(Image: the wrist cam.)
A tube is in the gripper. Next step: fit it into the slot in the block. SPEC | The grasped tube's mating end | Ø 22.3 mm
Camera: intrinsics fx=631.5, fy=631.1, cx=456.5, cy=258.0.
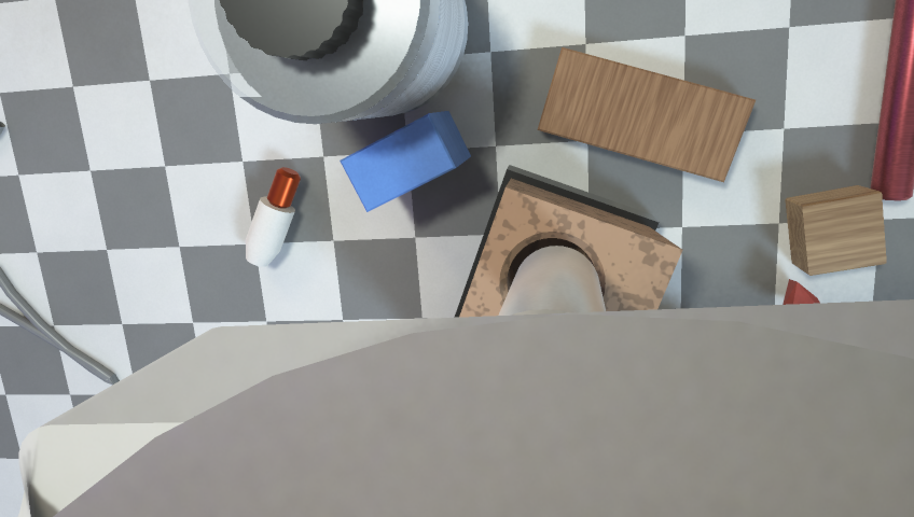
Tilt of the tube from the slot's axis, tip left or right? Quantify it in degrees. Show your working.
Tip at [556, 286]
20 mm back along its center line: [554, 305]
If it were straight, that would be at [559, 305]
The difference has a component of 5.2 px left
At about 4.33 px/mm, that's 5.2 / 4.33 = 1.2 mm
Its back end leans asin(1.2 / 20) = 3° that way, so its tip points right
=> 3° right
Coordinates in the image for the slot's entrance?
[551, 283]
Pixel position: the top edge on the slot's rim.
[553, 239]
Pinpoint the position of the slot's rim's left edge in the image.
[506, 282]
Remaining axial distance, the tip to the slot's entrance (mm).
Can't tell exactly from nearly end-on: roughly 0 to 9 mm. A look from the side would help.
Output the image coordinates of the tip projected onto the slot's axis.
[552, 286]
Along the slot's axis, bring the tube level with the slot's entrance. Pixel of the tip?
[556, 284]
